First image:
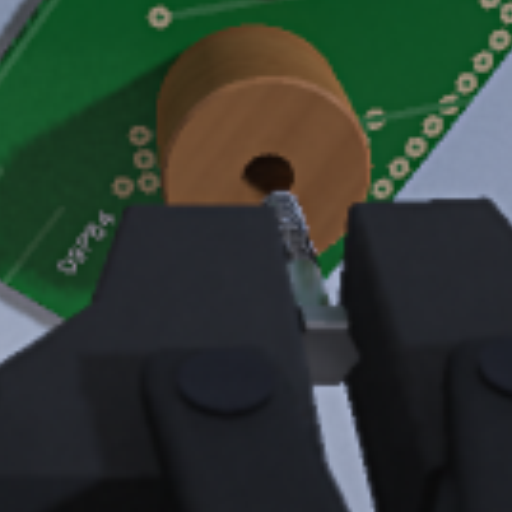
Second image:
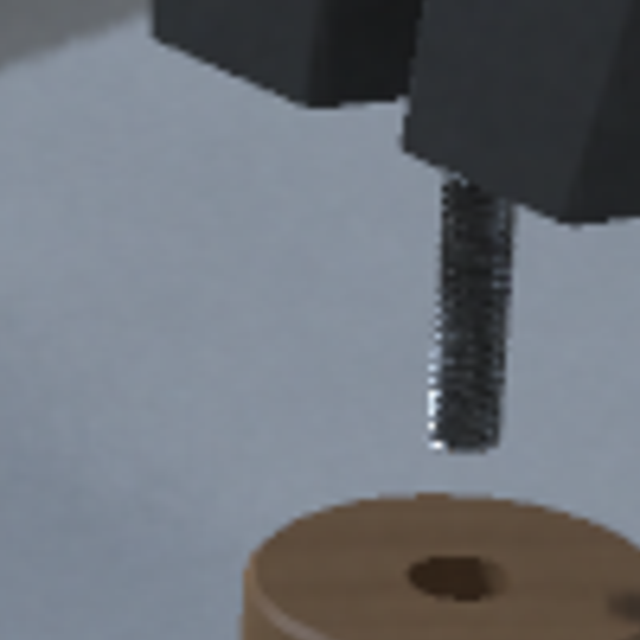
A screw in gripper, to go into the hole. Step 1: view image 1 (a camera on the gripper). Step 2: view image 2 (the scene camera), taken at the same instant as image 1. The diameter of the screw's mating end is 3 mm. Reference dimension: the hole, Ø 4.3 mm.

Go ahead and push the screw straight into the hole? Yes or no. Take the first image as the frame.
Yes. It's lined up and straight, so push it straight in.
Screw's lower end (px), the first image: (279, 207)
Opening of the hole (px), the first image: (267, 178)
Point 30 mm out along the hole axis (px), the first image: (324, 382)
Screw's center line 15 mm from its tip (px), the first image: (307, 304)
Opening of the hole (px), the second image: (460, 577)
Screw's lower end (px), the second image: (463, 441)
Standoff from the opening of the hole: 0.58 cm
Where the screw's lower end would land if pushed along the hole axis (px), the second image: (454, 576)
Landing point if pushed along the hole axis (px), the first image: (270, 176)
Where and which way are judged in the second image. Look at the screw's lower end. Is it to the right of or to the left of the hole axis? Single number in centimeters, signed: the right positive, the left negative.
-0.03
